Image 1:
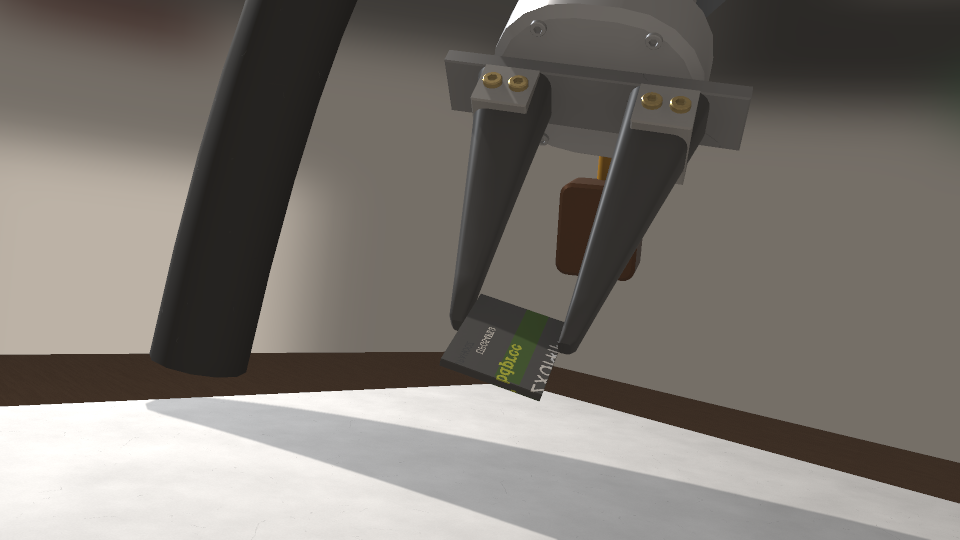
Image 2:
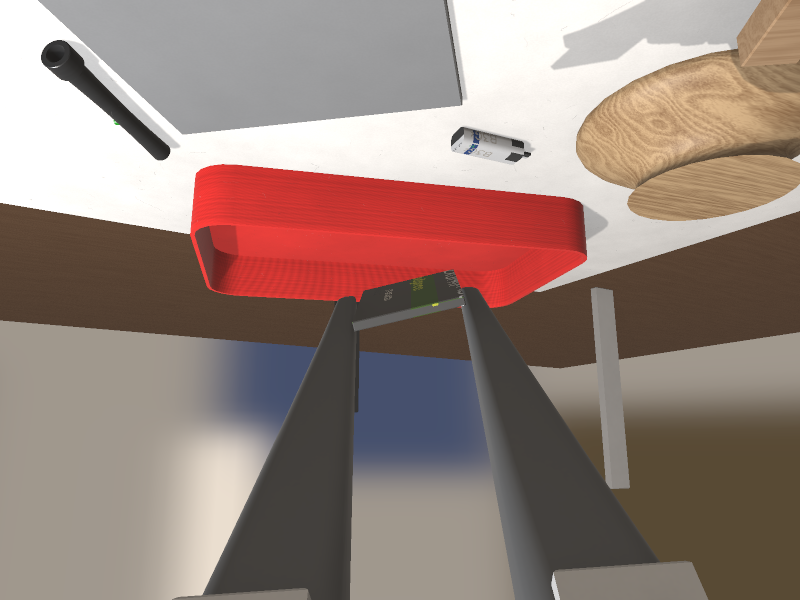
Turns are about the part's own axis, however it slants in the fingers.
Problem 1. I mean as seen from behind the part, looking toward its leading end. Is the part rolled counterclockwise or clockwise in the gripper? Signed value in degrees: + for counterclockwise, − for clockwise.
9
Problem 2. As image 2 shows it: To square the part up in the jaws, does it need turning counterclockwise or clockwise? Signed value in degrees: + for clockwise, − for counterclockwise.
9
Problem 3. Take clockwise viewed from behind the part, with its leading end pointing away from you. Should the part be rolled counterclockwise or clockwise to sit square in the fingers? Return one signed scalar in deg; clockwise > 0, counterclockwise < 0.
9
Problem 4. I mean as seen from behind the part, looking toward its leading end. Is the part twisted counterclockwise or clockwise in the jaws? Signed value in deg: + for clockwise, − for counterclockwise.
-9
